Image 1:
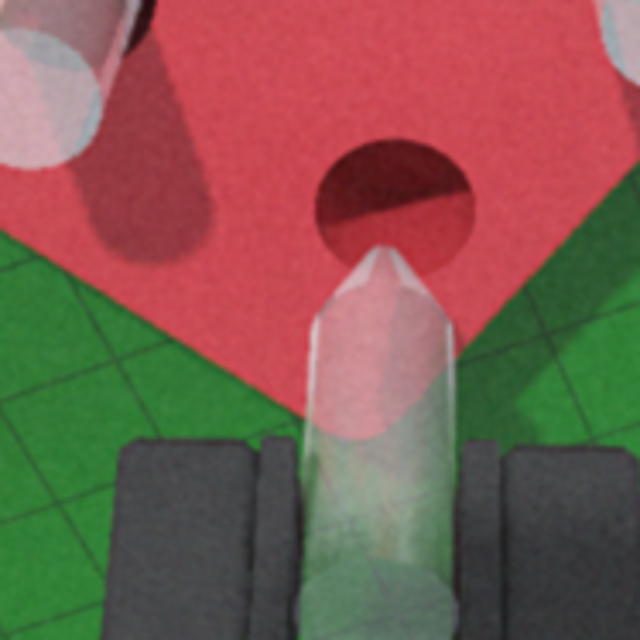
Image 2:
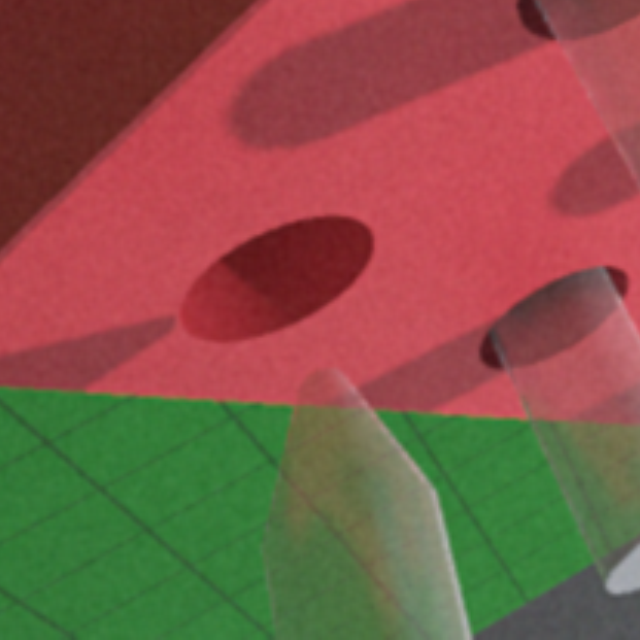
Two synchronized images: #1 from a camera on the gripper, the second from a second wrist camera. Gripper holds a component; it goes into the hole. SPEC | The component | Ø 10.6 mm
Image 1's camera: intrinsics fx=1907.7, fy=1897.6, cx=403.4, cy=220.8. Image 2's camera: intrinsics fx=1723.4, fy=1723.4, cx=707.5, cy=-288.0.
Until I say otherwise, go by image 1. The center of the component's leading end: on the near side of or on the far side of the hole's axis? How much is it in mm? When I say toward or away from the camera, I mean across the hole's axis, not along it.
0 mm

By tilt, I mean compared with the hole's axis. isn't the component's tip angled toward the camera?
yes

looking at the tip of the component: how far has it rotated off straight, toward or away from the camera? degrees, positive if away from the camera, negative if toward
-9°

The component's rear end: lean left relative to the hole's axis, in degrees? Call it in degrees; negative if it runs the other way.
0

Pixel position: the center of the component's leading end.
(383, 259)

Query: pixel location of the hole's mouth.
(395, 211)

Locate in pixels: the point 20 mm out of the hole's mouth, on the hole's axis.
(392, 337)

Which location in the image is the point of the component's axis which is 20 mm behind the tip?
(380, 433)

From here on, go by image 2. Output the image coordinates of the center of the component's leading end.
(321, 379)

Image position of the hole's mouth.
(279, 279)

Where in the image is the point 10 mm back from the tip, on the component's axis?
(352, 531)

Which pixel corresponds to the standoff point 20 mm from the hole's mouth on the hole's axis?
(387, 558)

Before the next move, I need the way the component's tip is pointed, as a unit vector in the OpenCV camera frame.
[-0.34, -0.65, 0.68]

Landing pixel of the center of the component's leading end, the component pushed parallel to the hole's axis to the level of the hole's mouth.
(279, 273)

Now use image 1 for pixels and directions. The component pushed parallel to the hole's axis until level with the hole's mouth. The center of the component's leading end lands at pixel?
(385, 211)

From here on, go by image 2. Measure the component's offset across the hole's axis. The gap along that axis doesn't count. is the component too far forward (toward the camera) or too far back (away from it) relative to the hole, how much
too far forward, 1 mm
